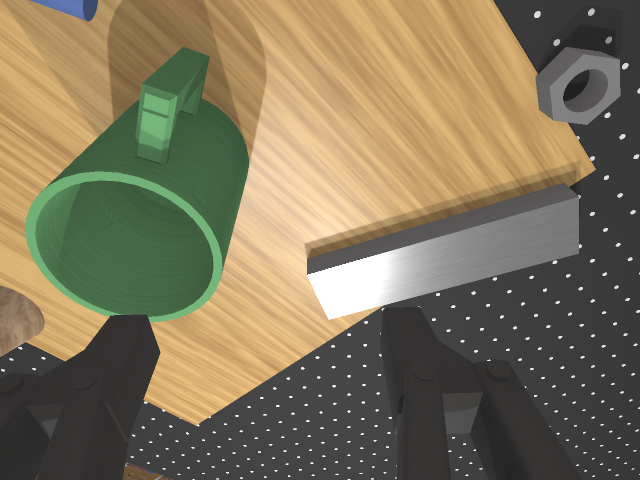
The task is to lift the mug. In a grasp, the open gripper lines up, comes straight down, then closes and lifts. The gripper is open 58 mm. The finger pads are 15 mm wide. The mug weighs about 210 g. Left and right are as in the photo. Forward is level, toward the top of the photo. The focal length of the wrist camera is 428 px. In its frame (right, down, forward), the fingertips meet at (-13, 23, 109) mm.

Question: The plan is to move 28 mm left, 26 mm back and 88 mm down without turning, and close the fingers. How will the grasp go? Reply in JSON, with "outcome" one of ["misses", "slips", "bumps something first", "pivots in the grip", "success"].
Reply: {"outcome": "success"}
